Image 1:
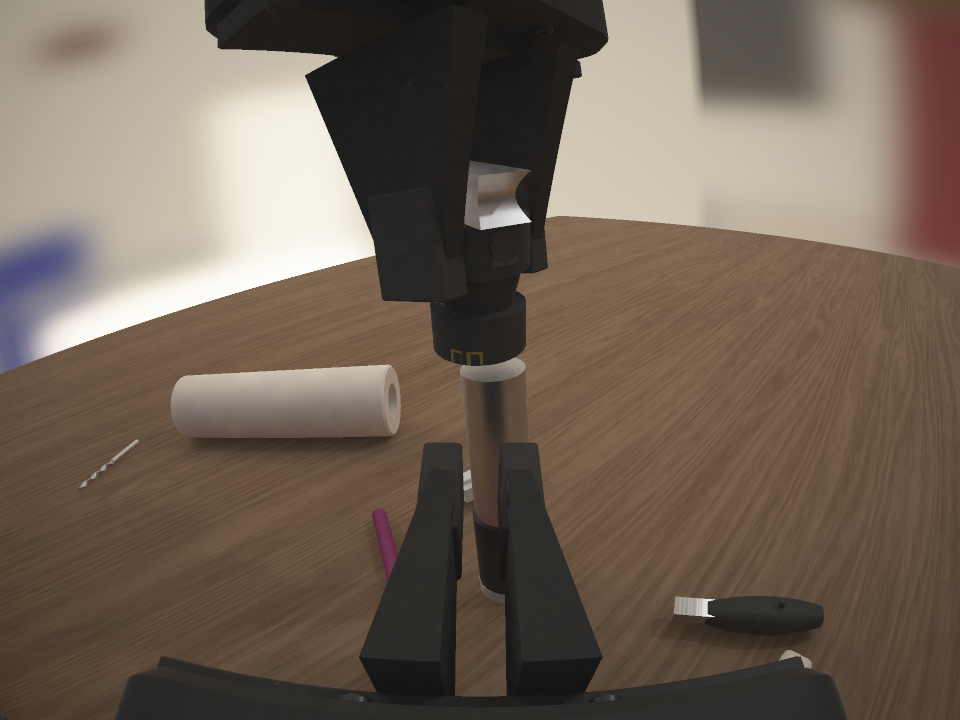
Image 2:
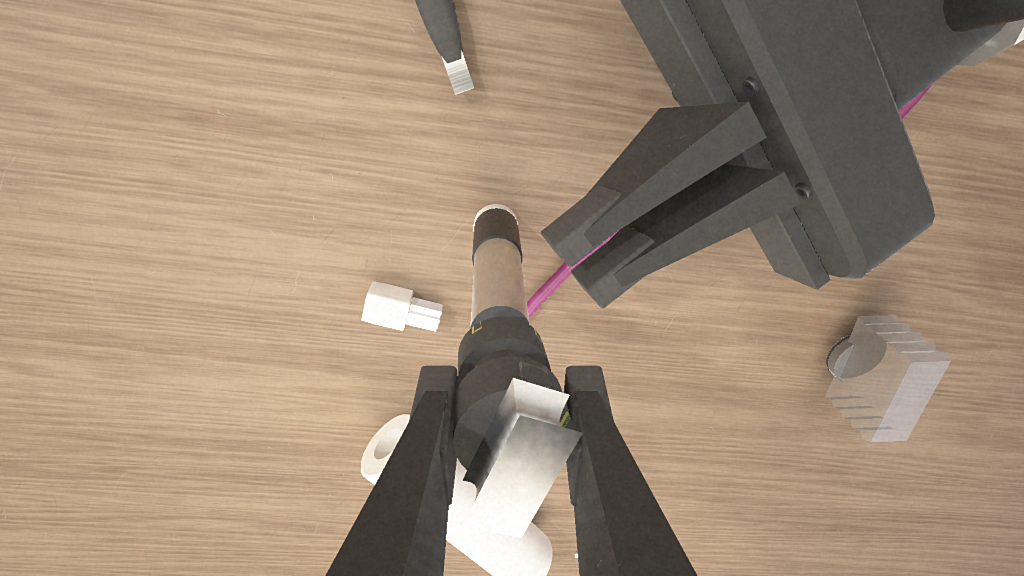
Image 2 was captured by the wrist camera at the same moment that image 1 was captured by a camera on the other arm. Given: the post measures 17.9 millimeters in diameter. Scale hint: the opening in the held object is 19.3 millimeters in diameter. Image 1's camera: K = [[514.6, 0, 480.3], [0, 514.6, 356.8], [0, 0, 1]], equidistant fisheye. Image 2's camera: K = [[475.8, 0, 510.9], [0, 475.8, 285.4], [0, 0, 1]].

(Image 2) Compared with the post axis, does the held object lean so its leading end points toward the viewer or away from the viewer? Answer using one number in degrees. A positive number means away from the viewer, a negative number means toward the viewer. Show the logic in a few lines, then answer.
If it were straight, the held object would be seen about 38° from end-on
It's seen about 32° from end-on
Its rear end leans 38 - 32 = 6° toward the viewer, so its leading end points away from the viewer
=> 6

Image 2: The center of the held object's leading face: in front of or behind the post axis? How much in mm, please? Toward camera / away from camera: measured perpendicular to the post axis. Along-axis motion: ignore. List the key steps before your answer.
Image 2: leading end at [501, 354], post at [500, 331]
Image 1: leading end at [479, 344], post at [492, 367]
Let g be the gap along the axis, d the offset away from image 2's camera, and s the offset to the right in image 2
s ≈ 0.0 mm
In image 2 it looks 6.6 mm out along the axis: 0.57 g + 0.82 d = 6.6
In image 1 it looks 6.7 mm out along the axis: 0.92 g + 0.23 d - 0.32 s = 6.7
Solving: g = 6.4 mm, d = 3.6 mm
=> behind, 3.6 mm
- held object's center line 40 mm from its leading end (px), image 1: [473, 196]
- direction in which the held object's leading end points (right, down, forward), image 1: [0.04, 0.88, 0.47]
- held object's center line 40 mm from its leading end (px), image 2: [516, 454]
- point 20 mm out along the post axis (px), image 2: [502, 375]
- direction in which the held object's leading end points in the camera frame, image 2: [-0.10, -0.40, 0.91]
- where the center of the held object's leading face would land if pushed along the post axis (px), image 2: [500, 341]
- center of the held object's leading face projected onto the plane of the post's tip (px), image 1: [481, 365]
